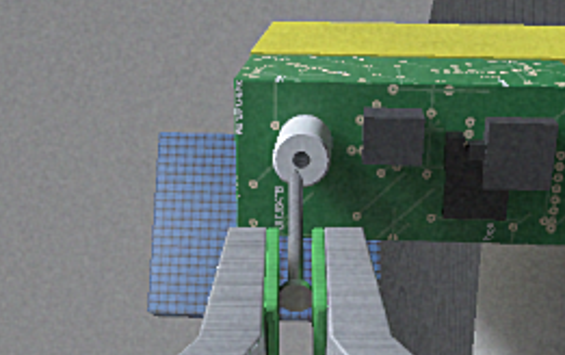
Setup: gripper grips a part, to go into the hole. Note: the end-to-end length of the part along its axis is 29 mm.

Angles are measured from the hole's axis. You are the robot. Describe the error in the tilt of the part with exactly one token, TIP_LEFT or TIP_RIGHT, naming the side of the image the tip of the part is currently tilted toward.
TIP_LEFT

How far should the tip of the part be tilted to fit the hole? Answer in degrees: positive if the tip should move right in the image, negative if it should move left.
+7°

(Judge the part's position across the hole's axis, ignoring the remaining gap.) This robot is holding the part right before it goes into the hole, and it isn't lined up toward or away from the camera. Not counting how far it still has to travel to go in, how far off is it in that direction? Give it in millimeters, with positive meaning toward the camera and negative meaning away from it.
-0.9 mm

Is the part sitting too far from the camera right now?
Yes

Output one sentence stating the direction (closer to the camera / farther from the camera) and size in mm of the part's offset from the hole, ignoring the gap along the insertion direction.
The part is 0.9 mm farther from the camera.

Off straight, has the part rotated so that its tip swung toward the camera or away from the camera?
Toward the camera

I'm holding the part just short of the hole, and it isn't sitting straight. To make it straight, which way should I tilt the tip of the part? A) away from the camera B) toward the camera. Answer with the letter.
A
